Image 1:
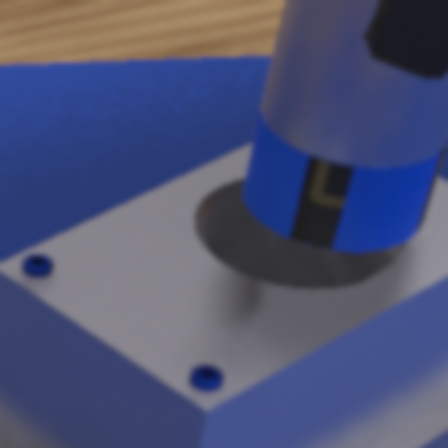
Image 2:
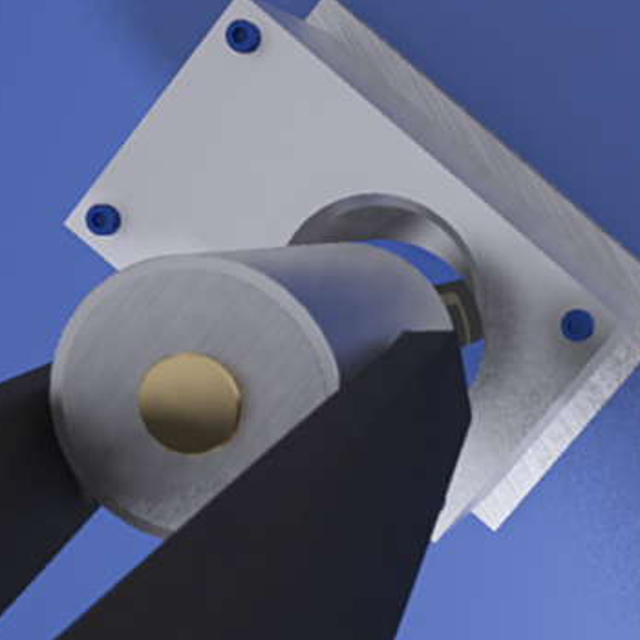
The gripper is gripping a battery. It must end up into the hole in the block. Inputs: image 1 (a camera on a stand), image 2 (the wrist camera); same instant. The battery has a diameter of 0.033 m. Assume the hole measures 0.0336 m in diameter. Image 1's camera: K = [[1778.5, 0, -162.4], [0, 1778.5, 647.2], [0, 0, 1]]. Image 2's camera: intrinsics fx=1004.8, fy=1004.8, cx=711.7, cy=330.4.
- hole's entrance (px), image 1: (296, 229)
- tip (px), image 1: (332, 204)
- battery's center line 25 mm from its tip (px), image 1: (366, 76)
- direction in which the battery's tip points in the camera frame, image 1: [-0.04, 0.71, 0.70]
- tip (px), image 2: (388, 336)
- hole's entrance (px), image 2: (377, 301)
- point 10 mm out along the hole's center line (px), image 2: (353, 305)
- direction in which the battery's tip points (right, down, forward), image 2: [0.03, -0.12, 0.99]
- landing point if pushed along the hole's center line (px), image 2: (397, 334)
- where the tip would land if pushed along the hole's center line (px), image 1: (328, 222)
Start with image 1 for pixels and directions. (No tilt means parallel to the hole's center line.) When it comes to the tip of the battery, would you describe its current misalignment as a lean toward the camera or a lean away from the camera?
Toward
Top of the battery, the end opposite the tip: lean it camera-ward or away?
Camera-ward
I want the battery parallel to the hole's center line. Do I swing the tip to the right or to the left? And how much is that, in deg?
right, 1.3°
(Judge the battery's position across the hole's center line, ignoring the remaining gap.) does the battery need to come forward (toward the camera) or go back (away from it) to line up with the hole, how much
forward, 4.0 mm
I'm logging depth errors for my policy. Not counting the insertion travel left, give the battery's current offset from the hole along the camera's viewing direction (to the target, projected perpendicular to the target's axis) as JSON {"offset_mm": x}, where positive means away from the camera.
{"offset_mm": 4.0}
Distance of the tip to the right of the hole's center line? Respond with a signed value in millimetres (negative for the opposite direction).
5.2
